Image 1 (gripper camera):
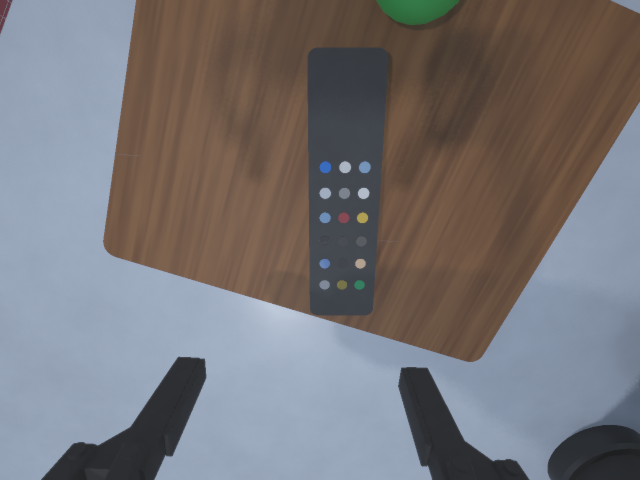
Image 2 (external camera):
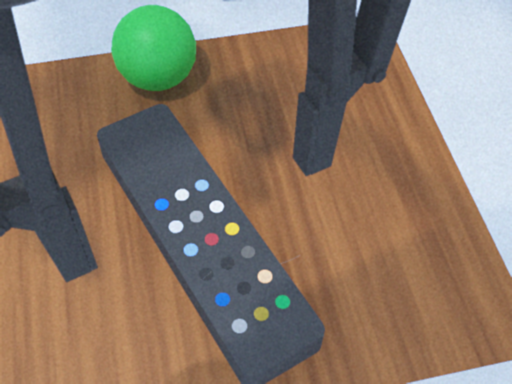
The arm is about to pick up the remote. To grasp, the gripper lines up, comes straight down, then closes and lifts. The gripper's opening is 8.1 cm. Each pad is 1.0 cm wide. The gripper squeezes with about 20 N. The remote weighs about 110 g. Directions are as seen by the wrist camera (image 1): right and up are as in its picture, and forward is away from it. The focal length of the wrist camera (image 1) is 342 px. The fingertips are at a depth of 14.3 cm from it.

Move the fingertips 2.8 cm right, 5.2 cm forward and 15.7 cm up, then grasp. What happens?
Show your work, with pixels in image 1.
Open fingertips: [286, 57] and [427, 66]
Their height above the table: 1.0 cm
Way in: clear.
The fingers overlap it by 0.8 cm from their tips.
Width at the pads: 4.4 cm
Once gripped, the pads press on it head-on.
Weight: about 110 g
Center of mass: [343, 196], 7.9 cm horizontally from the middle of where it's gripped
The pads can hold that.
Answer: It's held firmly, and lifts cleanly.
